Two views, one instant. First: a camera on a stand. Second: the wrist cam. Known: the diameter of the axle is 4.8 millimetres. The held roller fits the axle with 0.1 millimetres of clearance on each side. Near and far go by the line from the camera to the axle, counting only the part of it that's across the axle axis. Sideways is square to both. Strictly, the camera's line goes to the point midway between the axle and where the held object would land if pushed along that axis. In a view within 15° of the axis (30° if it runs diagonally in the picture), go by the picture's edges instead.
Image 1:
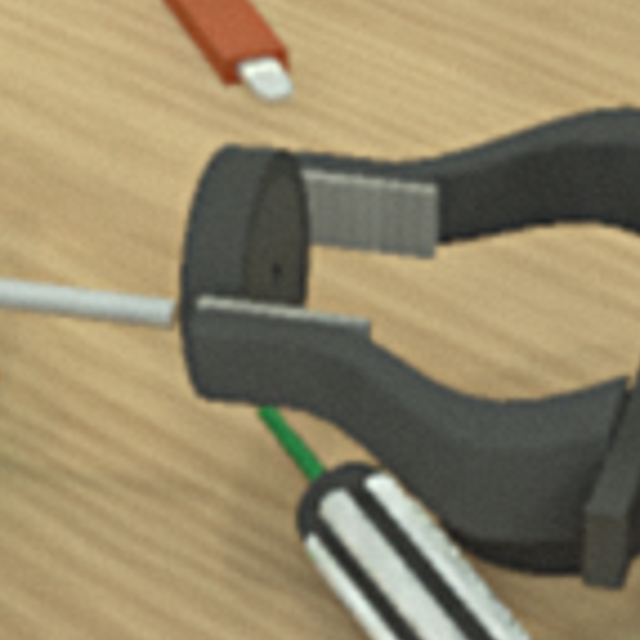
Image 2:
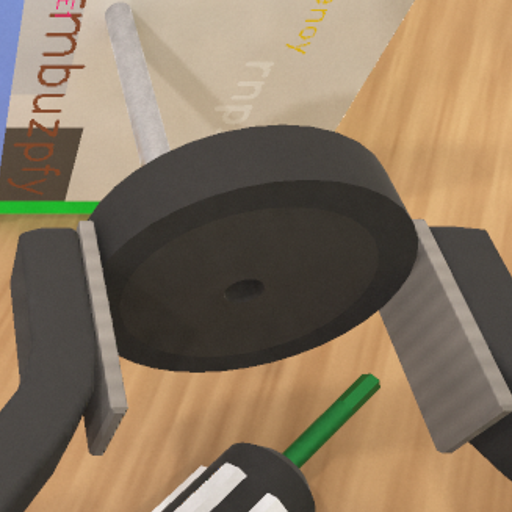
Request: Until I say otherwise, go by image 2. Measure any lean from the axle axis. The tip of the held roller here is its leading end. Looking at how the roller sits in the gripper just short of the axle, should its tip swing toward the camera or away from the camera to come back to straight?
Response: Its tip should swing 2° toward the camera.

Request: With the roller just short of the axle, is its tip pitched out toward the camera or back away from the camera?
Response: Back away from the camera

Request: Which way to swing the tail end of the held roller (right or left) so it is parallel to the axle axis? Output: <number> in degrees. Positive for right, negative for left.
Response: -1

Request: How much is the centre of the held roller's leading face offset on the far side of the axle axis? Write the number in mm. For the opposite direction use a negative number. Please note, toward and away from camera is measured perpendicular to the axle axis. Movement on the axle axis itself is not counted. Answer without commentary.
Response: -4

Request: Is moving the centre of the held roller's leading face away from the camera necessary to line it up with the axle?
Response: yes

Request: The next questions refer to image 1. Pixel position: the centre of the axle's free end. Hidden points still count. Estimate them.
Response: (174, 315)

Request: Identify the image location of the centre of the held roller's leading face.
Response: (215, 273)

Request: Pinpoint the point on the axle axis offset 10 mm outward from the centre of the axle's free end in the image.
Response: (236, 323)

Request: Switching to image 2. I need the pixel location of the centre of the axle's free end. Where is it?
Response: (174, 230)

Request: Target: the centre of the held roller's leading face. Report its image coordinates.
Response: (224, 234)

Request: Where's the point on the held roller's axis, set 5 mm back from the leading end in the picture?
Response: (234, 262)

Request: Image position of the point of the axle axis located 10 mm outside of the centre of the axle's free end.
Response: (189, 286)

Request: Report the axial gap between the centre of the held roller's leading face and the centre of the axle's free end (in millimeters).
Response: 6 mm

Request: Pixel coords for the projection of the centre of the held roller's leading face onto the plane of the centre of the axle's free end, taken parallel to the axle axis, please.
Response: (215, 202)

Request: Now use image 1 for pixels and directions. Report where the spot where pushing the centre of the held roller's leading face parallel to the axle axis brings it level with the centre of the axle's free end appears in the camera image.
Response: (180, 268)
